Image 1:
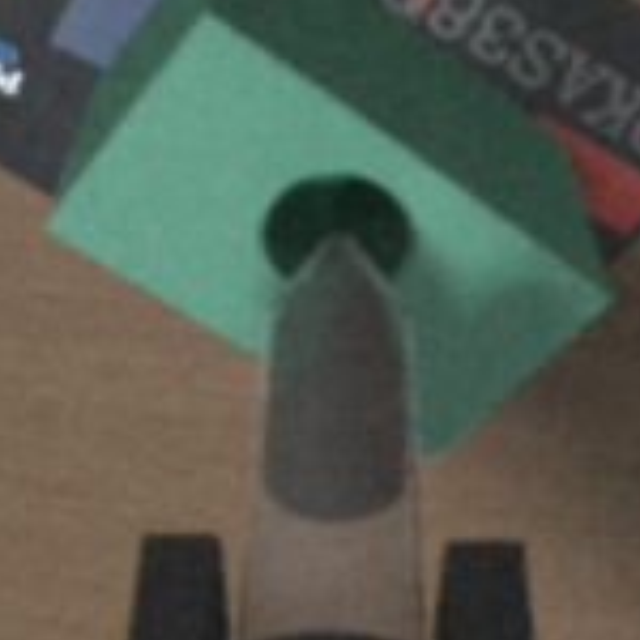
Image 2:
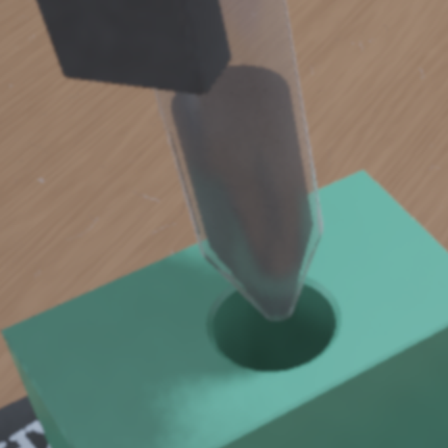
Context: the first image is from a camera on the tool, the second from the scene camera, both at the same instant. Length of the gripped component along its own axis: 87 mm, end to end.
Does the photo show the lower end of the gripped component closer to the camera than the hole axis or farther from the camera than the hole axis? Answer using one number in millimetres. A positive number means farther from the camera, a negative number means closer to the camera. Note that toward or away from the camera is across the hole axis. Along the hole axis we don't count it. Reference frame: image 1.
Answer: -1.3
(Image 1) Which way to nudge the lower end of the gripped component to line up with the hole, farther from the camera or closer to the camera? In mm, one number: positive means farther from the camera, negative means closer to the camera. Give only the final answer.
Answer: 1.3
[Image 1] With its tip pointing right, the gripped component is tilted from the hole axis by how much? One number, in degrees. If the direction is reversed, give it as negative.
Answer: 1
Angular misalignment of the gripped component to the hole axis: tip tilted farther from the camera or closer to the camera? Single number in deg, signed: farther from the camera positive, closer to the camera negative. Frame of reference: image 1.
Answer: -6
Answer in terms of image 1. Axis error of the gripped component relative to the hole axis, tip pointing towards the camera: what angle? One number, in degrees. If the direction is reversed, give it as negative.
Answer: 6
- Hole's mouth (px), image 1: (336, 241)
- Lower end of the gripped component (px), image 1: (338, 246)
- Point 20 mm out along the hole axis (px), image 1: (336, 314)
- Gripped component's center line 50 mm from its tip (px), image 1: (334, 489)
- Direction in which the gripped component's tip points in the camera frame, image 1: [0.02, -0.71, 0.71]
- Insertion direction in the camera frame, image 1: [0.01, -0.63, 0.77]
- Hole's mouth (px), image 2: (274, 320)
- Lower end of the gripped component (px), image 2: (278, 310)
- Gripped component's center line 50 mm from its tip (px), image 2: (228, 89)
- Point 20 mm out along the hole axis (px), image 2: (266, 247)
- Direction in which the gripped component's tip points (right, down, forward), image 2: [0.07, 0.67, 0.74]
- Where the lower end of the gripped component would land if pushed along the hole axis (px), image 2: (279, 322)
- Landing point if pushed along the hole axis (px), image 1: (338, 234)
